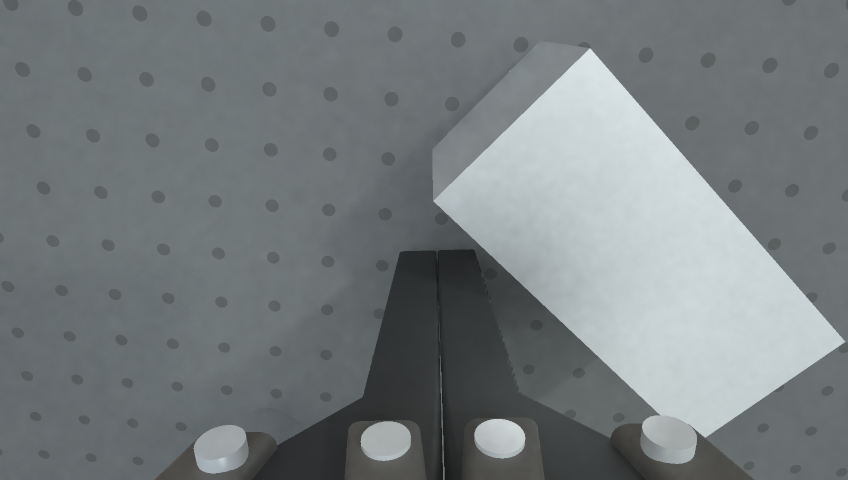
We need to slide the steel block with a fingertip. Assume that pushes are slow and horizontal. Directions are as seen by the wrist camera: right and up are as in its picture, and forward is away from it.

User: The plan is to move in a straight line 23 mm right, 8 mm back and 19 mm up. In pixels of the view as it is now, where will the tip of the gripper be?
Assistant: (573, 200)

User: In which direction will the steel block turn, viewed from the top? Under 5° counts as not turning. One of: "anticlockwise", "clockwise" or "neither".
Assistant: clockwise
